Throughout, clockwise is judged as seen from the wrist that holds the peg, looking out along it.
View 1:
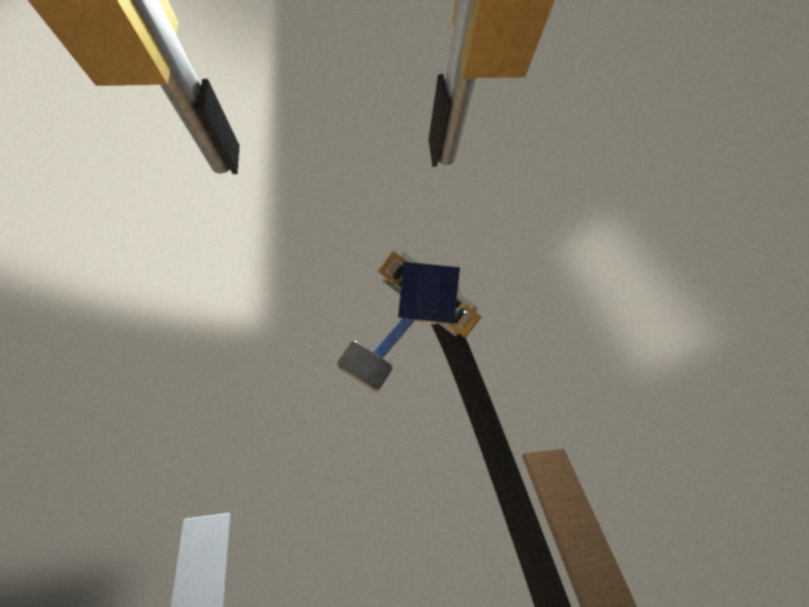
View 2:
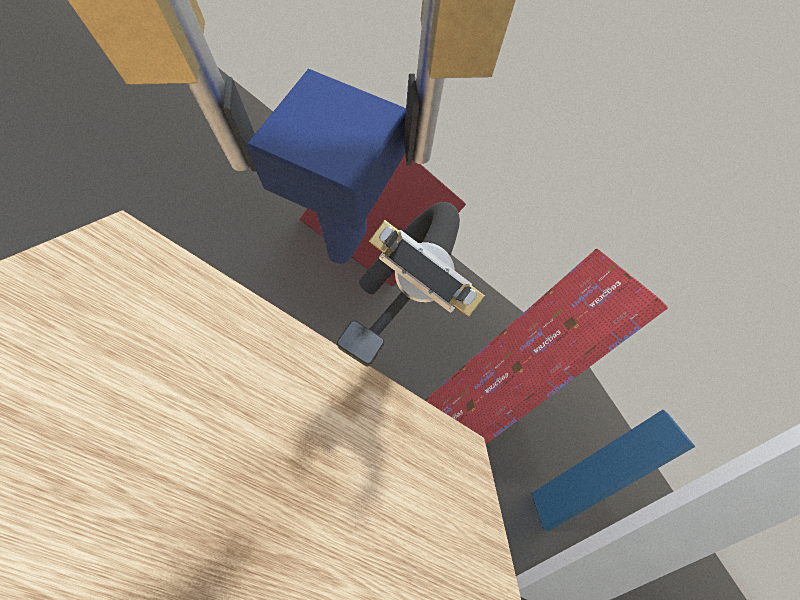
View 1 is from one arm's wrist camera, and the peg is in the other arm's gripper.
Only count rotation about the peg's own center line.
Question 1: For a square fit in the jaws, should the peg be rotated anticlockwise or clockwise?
Anticlockwise
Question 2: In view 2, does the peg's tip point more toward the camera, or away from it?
Away
